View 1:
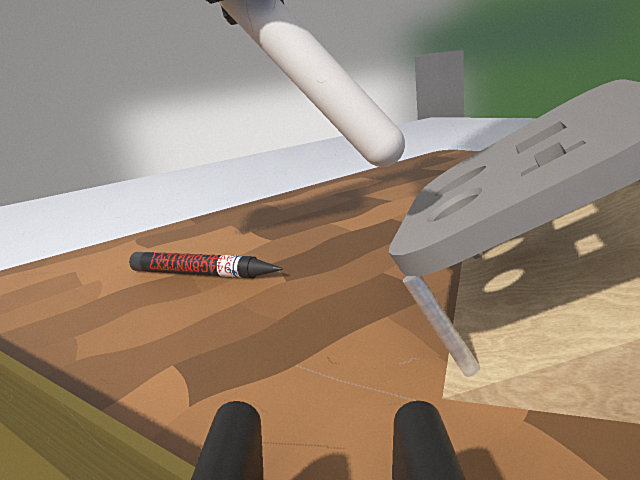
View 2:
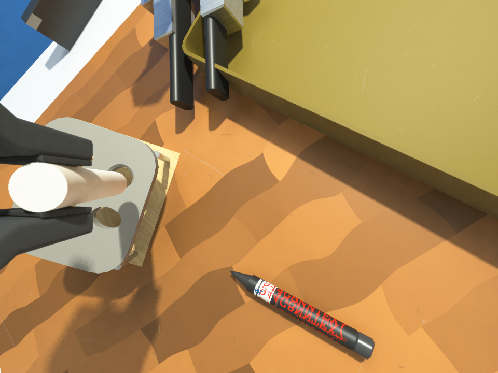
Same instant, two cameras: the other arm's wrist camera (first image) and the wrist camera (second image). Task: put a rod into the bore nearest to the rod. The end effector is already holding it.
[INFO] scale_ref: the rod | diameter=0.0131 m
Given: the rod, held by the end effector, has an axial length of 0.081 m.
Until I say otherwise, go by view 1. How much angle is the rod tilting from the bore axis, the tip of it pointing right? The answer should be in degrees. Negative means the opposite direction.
11

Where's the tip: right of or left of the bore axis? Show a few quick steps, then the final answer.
Tip at x=397, y=160, bore at x=453, y=204
Gap along the axis ≈ 19.4 mm
Pushed straight in, it lands at x=431, y=214
Its miss has a component of 23.9 px left
Scale that way ≈ 3.48 px/mm
Offset = 23.9 / 3.48 = 6.9 mm
Answer: left

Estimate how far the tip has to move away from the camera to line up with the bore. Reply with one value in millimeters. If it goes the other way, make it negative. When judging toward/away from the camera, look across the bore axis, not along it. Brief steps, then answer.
View 1: tip at x=397, y=160, bore at x=453, y=204
View 2: tip at x=117, y=183, bore at x=120, y=177
Let g be the gap along the axis, d the offset away from view 1's camera, and s the offset to the right in view 1
s ≈ -6.9 mm
In view 1 it looks 19.7 mm out along the axis: 0.98 g + 0.22 d + 0.01 s = 19.7
In view 2 it looks 3.5 mm across the axis (down is positive): 1.0 d + 0.01 s = 3.5
Solving: g = 19.4 mm, d = 3.6 mm
Answer: -3.6
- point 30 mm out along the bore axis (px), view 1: x=398, y=116
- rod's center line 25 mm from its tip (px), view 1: x=339, y=98
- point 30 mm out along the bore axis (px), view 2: x=95, y=175
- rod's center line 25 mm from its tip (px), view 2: x=103, y=184
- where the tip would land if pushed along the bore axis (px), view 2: x=130, y=183
